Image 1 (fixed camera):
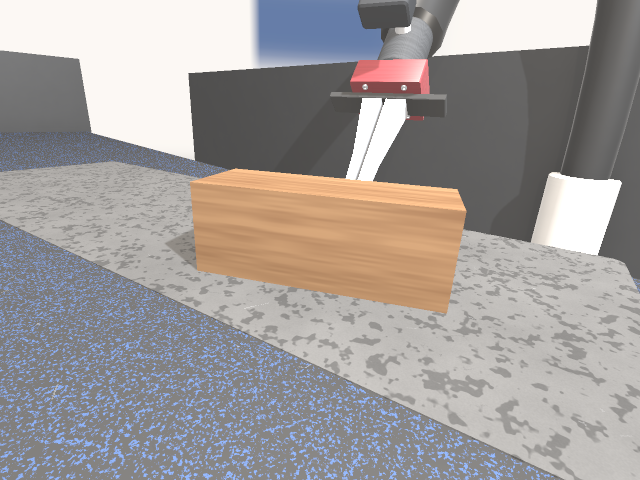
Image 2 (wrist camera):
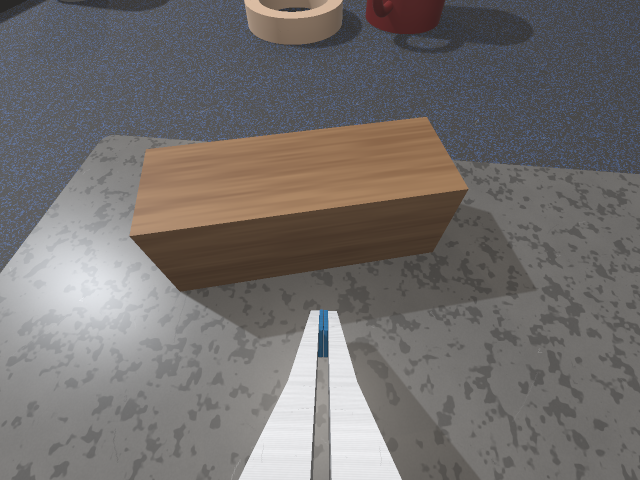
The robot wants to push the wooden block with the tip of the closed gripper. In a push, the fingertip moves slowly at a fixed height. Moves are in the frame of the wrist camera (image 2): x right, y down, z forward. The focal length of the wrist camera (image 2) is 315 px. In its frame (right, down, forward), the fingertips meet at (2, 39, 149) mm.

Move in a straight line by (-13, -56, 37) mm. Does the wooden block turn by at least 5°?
No.

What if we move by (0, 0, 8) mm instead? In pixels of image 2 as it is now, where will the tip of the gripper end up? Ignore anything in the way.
(323, 317)

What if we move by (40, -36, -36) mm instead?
(434, 248)

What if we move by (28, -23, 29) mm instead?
(372, 268)
